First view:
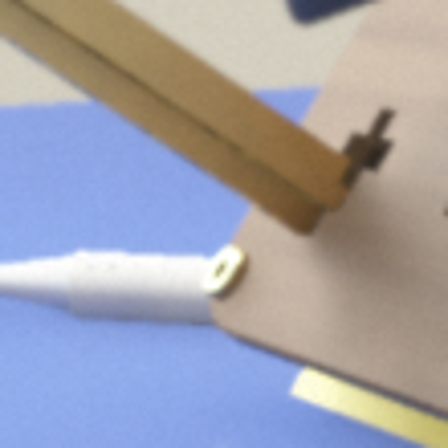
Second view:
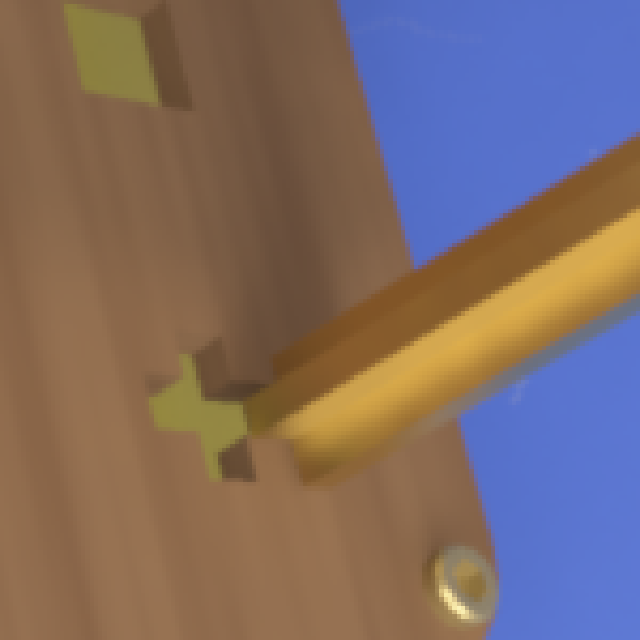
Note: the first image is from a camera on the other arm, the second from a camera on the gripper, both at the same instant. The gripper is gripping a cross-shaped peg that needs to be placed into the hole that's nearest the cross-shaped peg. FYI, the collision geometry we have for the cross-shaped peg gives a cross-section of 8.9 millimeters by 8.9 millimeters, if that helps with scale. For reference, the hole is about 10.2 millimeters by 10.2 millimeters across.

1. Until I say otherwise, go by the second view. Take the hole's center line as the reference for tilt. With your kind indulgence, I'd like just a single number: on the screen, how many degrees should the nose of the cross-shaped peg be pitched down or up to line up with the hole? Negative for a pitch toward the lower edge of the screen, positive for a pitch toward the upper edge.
-2°

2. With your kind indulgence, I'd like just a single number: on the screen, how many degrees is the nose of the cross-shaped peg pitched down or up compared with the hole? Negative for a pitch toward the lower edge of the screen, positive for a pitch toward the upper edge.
+2°

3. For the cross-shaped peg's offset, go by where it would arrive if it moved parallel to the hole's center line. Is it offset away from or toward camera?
Away

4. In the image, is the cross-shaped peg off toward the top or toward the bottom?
Bottom

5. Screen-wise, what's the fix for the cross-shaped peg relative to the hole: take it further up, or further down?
Take it further up on the screen.

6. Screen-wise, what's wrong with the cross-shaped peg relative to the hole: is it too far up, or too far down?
It's too far down on the screen.
